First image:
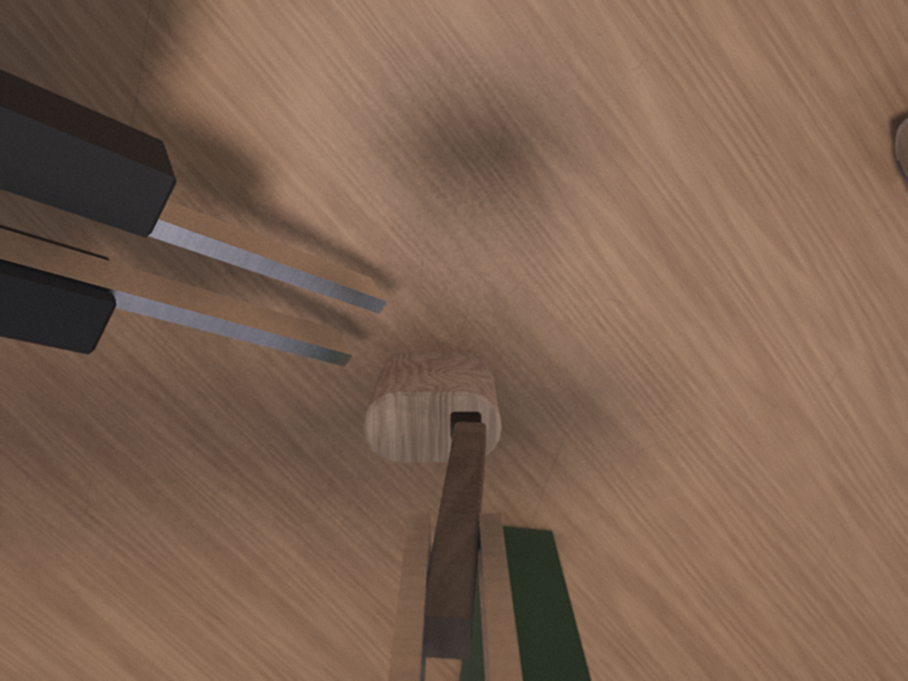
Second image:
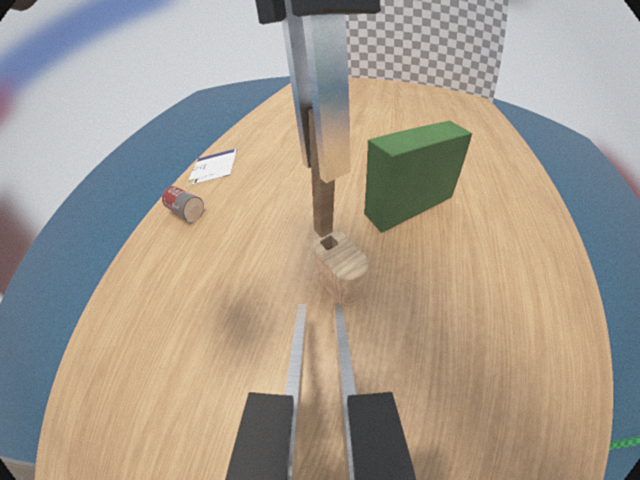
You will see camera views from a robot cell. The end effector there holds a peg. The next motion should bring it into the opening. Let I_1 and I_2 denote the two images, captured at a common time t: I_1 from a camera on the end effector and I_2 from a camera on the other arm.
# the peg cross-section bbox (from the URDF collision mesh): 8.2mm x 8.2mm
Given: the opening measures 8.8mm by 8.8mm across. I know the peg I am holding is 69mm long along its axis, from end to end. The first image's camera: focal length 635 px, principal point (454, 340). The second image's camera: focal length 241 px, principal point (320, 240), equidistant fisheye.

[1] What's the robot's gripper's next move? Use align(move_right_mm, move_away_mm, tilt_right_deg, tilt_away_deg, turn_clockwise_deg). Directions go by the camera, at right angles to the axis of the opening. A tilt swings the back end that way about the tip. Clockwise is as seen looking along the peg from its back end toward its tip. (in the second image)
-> align(2.7, 0.3, -4, 3, 0)
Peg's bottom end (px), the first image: (470, 436)
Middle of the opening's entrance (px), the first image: (465, 426)
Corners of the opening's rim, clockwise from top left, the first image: (449, 411), (481, 411), (481, 440), (449, 441)
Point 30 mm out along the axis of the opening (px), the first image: (467, 479)
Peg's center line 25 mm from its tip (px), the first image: (463, 488)
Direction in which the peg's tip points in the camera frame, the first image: [0.08, -0.31, 0.95]
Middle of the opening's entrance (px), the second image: (329, 242)
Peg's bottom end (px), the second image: (323, 230)
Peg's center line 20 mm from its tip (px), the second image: (323, 204)
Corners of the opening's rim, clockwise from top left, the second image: (318, 241), (330, 234), (339, 243), (327, 250)
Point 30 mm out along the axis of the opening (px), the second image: (325, 205)
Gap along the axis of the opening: 12 mm
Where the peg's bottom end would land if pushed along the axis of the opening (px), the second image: (324, 243)
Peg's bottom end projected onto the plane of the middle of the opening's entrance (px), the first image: (469, 418)
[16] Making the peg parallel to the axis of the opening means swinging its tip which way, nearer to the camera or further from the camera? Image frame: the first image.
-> Further
